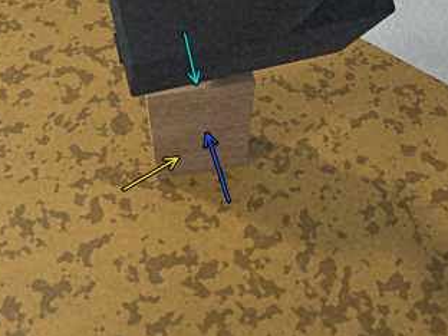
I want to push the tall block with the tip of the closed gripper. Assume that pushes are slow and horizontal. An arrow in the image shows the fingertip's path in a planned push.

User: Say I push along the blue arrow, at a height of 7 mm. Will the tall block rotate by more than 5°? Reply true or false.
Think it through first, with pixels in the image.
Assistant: The push goes from [229, 201] to [207, 134].
In the image, it goes mostly up.
The center of mass is at [197, 115]. Projected to the push's height, it's at [197, 147].
The push's line passes right of the center of mass.
Pushing up, right of the center of mass, turns it counterclockwise.
Answer: true
